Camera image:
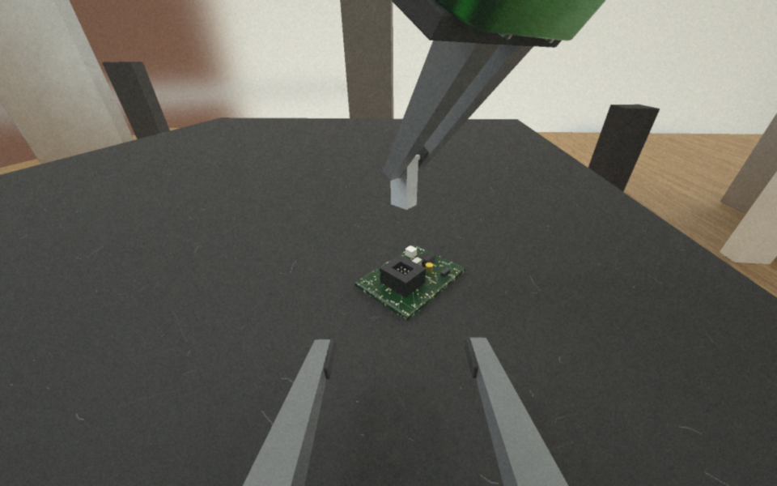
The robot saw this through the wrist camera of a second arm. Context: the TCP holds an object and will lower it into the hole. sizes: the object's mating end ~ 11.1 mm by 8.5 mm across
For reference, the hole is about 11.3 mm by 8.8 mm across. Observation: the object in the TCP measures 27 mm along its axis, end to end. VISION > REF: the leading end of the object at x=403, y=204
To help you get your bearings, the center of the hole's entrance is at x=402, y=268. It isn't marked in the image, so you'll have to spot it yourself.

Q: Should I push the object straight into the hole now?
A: Yes. It's lined up and straight, so guide it straight in.

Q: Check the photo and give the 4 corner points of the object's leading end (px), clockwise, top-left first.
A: x=390, y=204, x=401, y=199, x=416, y=205, x=406, y=210

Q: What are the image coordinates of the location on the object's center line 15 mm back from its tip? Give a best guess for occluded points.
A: x=404, y=178

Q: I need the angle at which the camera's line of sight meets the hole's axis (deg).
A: 53°

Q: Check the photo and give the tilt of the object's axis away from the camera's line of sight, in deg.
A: 66°

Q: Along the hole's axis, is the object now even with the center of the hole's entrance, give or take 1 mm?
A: no

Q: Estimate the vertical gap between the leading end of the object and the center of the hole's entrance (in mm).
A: 43 mm

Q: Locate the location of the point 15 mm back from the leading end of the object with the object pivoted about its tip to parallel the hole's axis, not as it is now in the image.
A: x=404, y=178

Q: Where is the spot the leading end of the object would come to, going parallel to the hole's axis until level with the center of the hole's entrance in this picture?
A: x=402, y=268

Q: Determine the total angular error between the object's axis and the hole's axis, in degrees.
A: 0°
